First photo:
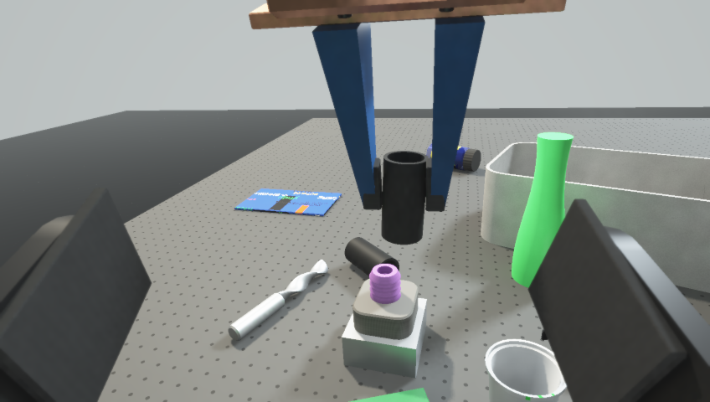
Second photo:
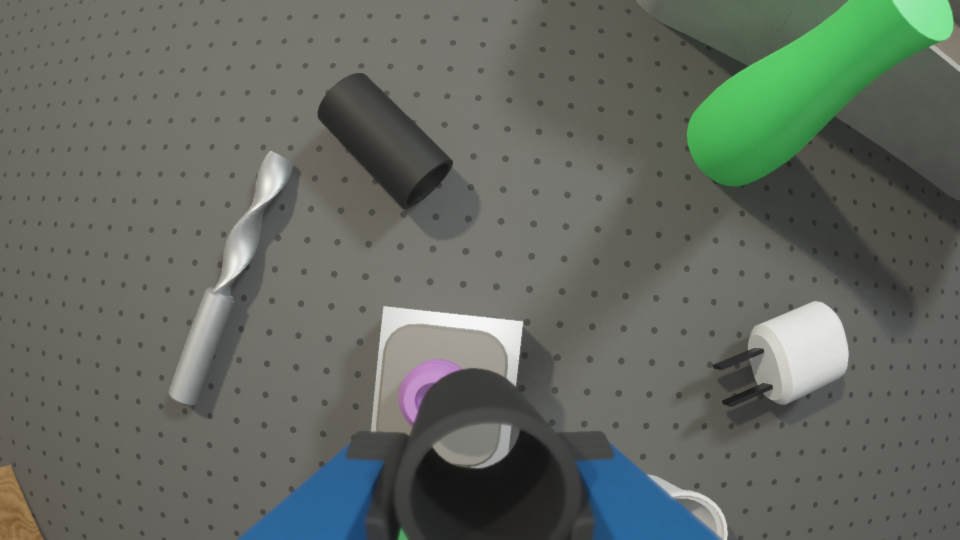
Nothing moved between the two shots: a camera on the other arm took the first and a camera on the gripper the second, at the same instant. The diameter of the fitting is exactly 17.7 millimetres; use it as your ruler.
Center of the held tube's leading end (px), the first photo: [401, 234]
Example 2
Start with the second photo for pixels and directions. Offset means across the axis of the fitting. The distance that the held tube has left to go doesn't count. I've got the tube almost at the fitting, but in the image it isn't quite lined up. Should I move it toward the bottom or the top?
top
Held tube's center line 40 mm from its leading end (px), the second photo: [487, 490]
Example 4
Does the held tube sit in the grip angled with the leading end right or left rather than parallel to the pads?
Left
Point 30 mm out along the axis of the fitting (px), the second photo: [419, 425]
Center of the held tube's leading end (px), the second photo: [473, 423]
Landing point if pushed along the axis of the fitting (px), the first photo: [402, 272]
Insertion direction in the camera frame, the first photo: [0.05, 0.93, 0.38]
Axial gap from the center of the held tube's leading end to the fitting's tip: 22.8 mm
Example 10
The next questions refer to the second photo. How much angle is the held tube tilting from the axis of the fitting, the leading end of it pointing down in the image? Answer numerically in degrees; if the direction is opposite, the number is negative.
-1.2
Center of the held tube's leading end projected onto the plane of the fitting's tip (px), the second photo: [474, 405]
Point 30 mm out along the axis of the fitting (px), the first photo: [383, 221]
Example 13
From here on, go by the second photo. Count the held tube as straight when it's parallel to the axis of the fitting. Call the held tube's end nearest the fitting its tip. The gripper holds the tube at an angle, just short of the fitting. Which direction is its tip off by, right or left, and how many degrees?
Left, 3.0 degrees
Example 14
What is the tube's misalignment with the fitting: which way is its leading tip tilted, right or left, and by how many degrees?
Left, 3.0 degrees
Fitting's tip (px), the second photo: [433, 401]
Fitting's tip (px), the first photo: [384, 270]
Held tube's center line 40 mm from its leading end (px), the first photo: [405, 162]
